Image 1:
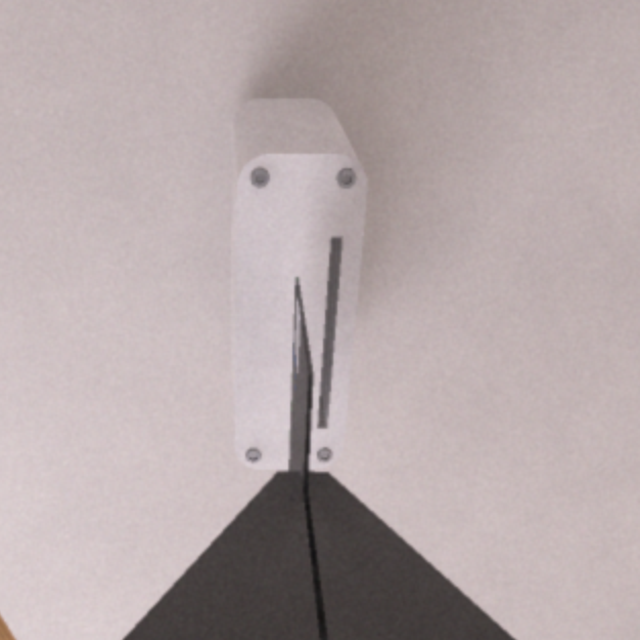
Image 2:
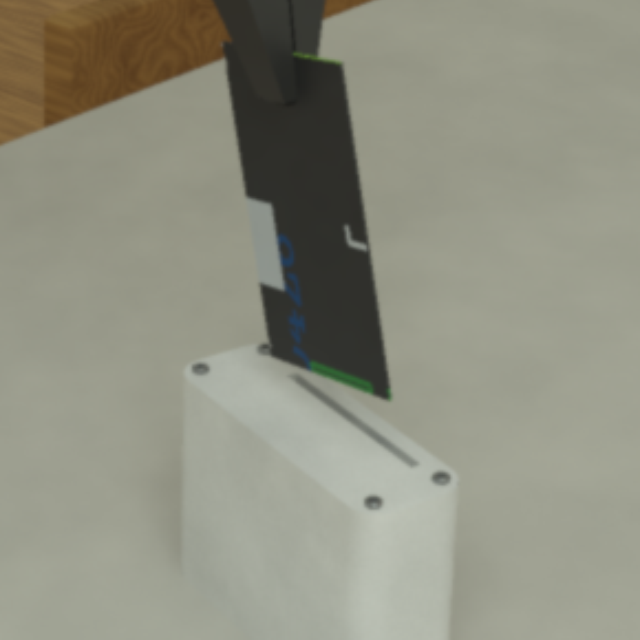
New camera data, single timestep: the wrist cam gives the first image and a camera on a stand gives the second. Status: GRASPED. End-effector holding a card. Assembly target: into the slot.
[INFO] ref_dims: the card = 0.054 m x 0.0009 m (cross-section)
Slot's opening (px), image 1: (329, 339)
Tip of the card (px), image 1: (293, 384)
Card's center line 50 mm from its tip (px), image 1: (298, 455)
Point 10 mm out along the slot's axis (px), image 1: (333, 356)
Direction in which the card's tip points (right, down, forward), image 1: [0.02, -0.37, 0.93]
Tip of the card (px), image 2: (329, 378)
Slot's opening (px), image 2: (351, 418)
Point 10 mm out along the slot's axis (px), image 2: (353, 384)
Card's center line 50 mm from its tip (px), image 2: (300, 190)
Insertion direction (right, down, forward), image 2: [-0.05, 0.95, 0.30]
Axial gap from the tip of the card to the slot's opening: 1.69 cm
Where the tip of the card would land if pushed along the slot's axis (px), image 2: (327, 437)
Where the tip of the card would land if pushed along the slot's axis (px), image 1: (288, 353)

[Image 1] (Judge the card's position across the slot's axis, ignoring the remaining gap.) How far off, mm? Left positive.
11.5 mm

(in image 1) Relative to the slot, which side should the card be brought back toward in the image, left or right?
Right

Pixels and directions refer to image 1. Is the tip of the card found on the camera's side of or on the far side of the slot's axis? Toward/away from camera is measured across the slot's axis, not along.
Far side

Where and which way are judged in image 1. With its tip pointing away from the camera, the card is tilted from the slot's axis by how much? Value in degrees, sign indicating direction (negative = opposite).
13

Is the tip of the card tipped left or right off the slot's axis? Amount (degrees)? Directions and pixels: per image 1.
Right, 1 deg

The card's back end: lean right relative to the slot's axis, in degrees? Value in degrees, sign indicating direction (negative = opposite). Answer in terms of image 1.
-1
